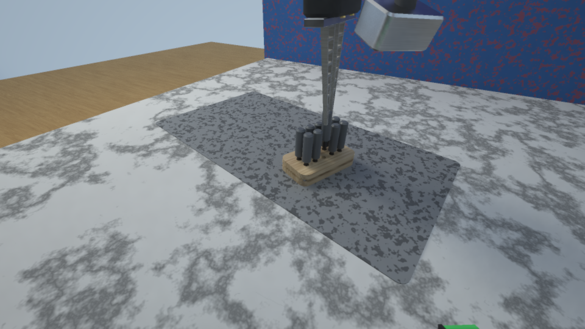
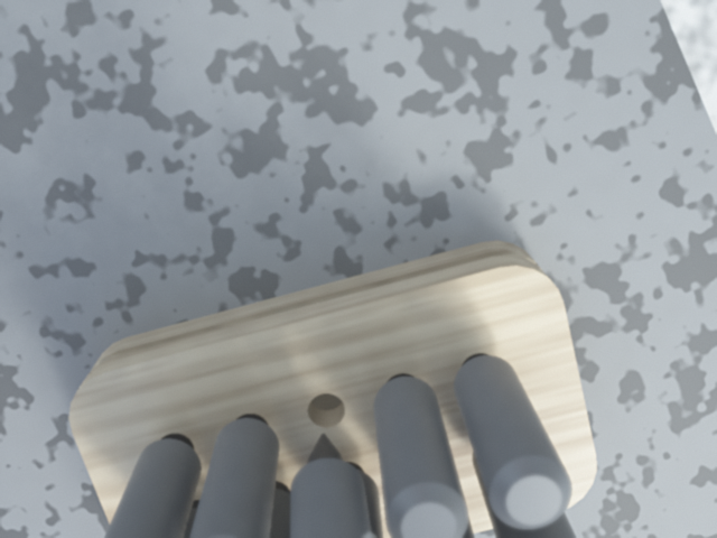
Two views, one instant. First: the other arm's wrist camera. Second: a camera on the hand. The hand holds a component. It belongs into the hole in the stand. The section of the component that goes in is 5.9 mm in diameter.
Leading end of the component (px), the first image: [324, 150]
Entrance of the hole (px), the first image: [323, 157]
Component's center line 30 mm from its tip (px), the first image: [326, 130]
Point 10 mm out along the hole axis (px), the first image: [324, 151]
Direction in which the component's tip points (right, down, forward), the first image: [0.03, 0.82, 0.57]
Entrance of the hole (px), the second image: [326, 410]
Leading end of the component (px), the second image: [323, 435]
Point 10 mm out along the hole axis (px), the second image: [326, 435]
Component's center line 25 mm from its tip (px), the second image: [329, 519]
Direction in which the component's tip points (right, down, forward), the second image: [-0.08, -0.32, 0.94]
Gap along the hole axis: 10.9 mm
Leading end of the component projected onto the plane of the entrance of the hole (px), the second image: [323, 408]
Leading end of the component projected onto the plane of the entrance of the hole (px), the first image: [323, 157]
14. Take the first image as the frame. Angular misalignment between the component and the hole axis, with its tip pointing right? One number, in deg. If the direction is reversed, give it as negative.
3
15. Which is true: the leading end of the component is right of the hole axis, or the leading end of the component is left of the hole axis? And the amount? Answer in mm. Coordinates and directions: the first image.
Right, 0.7 mm
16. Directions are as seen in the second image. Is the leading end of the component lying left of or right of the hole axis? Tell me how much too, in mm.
Left, 0.5 mm
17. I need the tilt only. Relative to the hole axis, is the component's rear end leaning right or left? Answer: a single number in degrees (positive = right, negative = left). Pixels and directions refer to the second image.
3
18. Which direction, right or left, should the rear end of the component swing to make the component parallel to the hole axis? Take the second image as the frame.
Left
